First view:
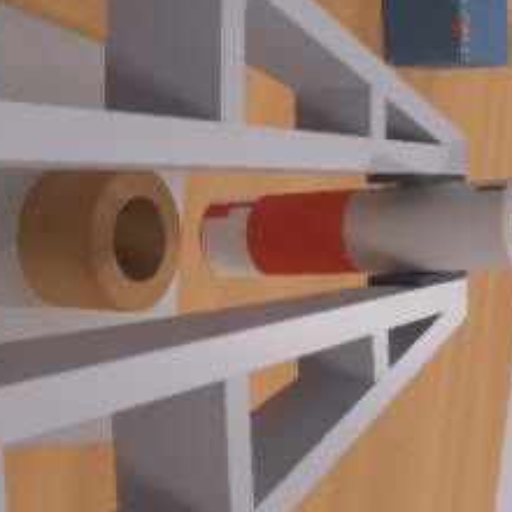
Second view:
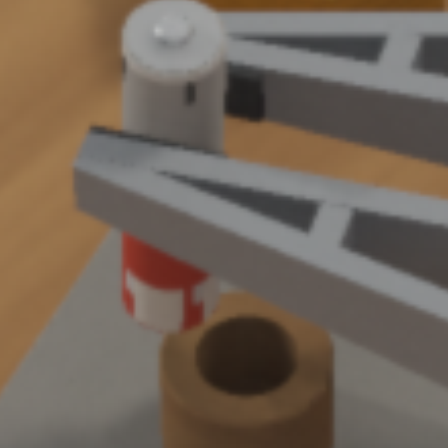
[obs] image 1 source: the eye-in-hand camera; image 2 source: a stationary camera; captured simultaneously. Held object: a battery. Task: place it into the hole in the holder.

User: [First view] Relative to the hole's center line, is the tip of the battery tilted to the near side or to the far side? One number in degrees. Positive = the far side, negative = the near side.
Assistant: 3
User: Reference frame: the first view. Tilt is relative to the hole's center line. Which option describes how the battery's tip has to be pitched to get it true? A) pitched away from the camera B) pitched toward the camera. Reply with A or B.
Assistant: B
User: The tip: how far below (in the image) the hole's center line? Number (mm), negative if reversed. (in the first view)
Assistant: 0
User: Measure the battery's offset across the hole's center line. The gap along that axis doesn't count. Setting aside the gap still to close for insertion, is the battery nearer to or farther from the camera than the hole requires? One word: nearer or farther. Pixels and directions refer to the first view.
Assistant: farther
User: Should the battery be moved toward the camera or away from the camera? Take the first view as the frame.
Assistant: toward the camera
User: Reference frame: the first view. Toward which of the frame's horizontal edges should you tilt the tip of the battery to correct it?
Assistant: Toward the top edge
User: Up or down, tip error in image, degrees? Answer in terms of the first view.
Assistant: Down 3°
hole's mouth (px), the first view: (140, 239)
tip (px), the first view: (221, 237)
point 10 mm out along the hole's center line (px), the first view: (202, 240)
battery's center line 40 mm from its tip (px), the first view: (497, 224)
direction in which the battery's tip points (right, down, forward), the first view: [-0.92, 0.05, 0.39]
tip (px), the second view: (170, 295)
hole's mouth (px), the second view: (246, 355)
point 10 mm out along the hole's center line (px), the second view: (245, 296)
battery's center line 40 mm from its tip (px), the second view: (173, 60)
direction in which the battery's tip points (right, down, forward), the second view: [-0.01, 0.65, 0.76]
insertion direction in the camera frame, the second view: [0.03, 0.69, 0.72]
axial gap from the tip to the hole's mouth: 7 mm
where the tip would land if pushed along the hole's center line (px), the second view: (172, 337)
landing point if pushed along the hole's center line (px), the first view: (178, 237)
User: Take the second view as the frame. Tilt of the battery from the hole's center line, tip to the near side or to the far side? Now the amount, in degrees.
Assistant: far side, 4°
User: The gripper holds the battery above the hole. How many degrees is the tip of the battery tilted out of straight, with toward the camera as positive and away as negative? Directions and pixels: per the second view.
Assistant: -4°
